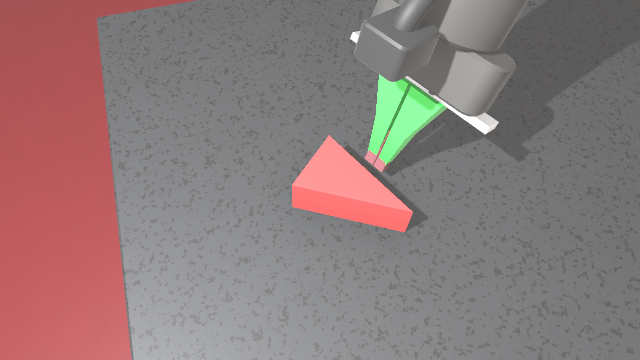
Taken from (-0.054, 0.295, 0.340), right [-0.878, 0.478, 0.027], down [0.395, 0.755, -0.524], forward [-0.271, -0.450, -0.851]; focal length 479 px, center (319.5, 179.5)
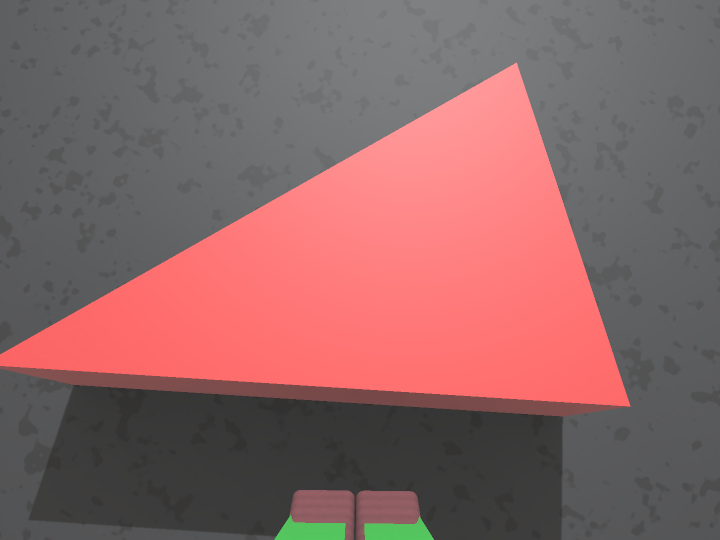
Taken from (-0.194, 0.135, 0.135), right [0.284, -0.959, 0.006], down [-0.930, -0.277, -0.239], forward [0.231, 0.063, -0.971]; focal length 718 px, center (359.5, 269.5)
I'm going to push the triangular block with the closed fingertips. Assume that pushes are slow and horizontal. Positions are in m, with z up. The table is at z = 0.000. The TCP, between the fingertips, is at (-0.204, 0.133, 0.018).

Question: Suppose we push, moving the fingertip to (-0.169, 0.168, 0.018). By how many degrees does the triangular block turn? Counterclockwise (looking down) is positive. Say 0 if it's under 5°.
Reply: -37
